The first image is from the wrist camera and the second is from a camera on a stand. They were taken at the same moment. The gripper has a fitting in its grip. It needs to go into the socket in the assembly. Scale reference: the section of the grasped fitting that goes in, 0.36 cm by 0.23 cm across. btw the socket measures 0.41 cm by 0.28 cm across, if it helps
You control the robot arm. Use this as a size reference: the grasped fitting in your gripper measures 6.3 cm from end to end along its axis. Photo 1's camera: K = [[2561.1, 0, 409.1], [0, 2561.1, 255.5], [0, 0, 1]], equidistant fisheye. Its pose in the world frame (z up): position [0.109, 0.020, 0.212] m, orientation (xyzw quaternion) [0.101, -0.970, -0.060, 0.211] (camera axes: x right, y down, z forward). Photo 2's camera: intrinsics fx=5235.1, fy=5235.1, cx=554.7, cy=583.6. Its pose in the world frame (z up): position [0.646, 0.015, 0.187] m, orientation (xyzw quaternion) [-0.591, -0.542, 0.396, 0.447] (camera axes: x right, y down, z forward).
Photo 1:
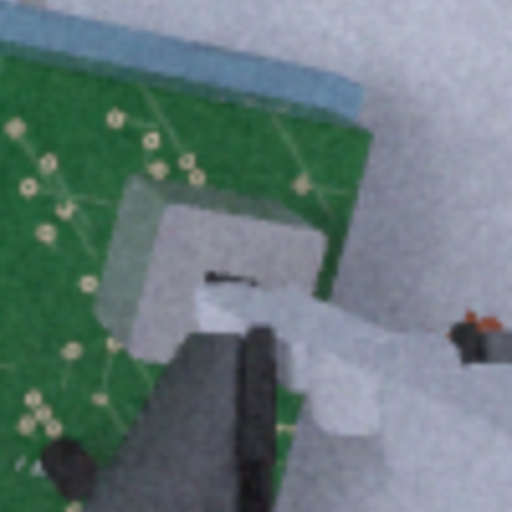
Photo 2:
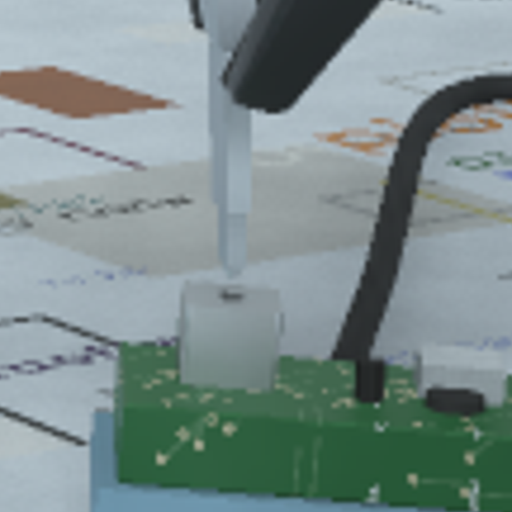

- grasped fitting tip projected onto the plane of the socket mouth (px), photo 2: x=230, y=301
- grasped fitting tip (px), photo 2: x=232, y=276
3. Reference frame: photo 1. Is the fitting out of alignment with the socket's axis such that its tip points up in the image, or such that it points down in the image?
down
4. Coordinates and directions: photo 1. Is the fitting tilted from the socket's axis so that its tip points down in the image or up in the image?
down
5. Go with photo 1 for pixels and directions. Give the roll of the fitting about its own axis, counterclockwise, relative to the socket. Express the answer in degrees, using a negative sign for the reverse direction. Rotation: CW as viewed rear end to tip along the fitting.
+15.4
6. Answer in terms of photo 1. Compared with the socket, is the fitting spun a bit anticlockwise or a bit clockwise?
anticlockwise
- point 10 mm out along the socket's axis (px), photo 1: x=273, y=333
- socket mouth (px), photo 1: x=228, y=294
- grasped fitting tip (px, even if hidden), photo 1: x=209, y=295
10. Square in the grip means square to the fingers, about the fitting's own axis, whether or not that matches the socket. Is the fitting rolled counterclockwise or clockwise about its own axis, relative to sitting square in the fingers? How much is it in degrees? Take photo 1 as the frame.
counterclockwise, 1.5°
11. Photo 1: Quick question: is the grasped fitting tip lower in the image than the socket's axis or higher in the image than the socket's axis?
higher
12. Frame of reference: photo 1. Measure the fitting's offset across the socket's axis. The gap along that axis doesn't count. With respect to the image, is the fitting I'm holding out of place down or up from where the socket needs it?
up
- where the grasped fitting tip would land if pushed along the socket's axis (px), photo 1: x=196, y=284
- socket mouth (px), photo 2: x=232, y=297
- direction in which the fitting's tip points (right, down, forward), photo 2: [0.00, 0.95, 0.32]
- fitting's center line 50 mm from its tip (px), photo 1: x=497, y=438
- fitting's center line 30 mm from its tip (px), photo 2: x=228, y=25
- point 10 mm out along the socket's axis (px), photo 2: x=240, y=214
